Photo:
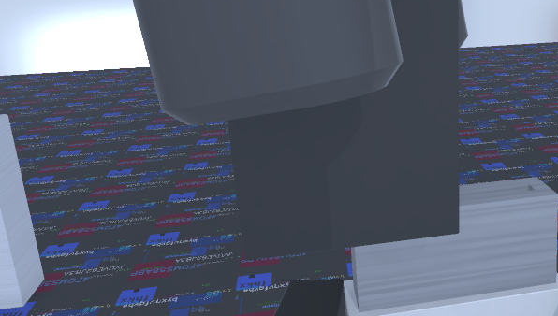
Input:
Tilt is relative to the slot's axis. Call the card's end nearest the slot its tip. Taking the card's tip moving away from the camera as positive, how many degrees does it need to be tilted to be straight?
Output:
-3°

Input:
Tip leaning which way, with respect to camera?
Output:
Away from the camera.

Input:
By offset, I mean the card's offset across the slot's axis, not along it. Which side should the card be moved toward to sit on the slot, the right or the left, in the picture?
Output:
right

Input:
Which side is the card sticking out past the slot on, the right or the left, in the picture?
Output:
left

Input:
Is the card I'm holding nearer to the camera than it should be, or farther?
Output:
It's nearer than it should be.

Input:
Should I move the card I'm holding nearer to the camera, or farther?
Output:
I should move it farther.

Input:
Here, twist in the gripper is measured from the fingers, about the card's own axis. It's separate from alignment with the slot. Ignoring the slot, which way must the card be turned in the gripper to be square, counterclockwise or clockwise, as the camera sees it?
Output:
It must be turned clockwise in the gripper.
